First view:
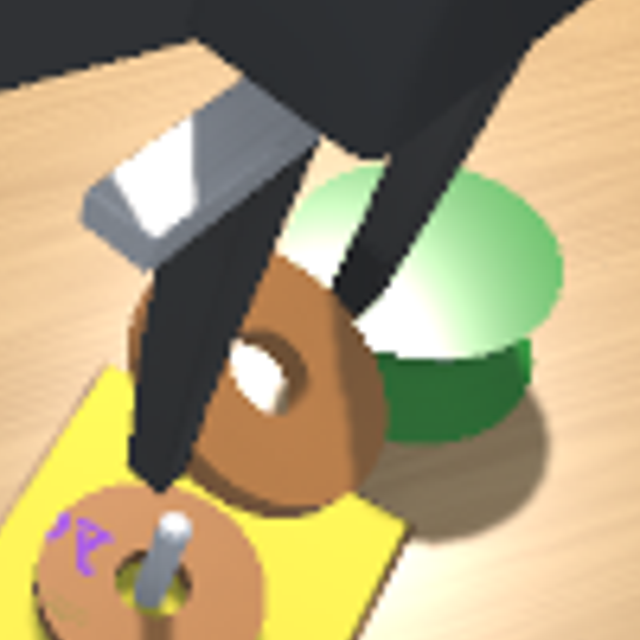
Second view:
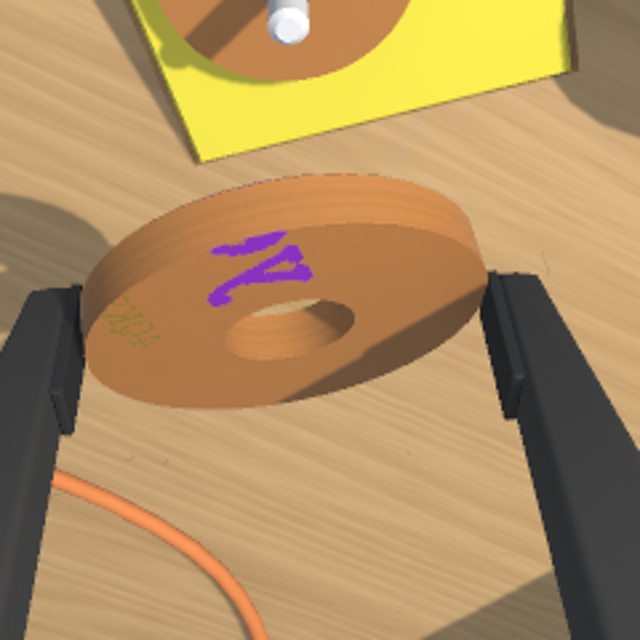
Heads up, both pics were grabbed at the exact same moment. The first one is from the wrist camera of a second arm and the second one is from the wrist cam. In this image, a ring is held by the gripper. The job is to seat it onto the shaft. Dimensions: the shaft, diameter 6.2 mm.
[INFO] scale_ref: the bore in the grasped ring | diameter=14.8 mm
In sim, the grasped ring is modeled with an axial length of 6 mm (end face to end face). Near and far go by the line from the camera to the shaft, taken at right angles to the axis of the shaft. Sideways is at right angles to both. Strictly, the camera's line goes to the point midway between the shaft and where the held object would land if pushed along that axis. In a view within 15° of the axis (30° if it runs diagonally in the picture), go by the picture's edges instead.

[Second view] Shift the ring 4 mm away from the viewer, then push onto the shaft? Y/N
No. That move goes the wrong way. Tilt the ring's back end 8.8° to the left and 19.6° toward the viewer, pivoting on its leading end. Shift the ring 4 mm toward the viewer. Then slide it straight on.
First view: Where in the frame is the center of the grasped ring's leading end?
(250, 386)
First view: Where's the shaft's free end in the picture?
(176, 525)
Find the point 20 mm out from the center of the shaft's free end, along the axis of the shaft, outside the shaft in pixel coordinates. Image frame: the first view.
(199, 467)
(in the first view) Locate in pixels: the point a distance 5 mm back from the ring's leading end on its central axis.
(268, 373)
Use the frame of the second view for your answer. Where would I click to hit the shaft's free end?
(288, 30)
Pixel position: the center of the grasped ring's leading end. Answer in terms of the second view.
(280, 285)
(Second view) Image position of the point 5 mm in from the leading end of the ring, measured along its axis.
(288, 324)
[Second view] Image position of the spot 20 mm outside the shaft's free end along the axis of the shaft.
(292, 104)
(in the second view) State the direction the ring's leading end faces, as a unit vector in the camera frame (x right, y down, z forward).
[-0.19, -0.87, 0.46]
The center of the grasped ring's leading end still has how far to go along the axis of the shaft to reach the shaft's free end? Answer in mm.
51 mm
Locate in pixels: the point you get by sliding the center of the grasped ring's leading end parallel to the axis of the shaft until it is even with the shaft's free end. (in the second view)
(273, 53)
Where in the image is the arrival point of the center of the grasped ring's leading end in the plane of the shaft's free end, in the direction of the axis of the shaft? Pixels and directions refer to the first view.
(183, 545)
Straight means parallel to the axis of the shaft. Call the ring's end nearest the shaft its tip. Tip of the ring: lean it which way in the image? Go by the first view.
Right
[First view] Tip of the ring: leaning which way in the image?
Left
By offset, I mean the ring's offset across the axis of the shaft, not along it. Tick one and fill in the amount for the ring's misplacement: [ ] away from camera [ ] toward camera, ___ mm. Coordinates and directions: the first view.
Toward camera, 4 mm
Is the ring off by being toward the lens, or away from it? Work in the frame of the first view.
Toward the lens, 4 mm.
